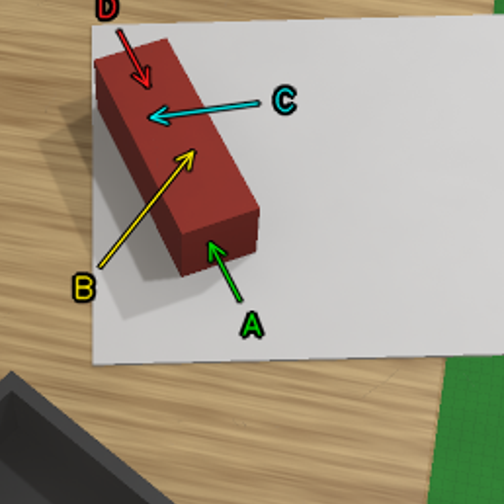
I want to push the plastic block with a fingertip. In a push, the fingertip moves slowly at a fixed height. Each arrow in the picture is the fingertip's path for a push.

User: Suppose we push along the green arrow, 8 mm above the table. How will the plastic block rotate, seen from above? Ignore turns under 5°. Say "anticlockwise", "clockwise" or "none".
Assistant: none
